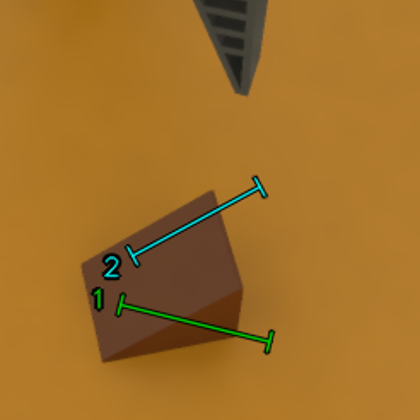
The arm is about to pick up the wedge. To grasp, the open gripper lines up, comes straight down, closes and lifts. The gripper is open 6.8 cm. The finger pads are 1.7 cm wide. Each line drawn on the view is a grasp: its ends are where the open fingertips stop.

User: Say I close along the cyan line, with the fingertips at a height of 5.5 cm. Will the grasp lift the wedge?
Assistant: No
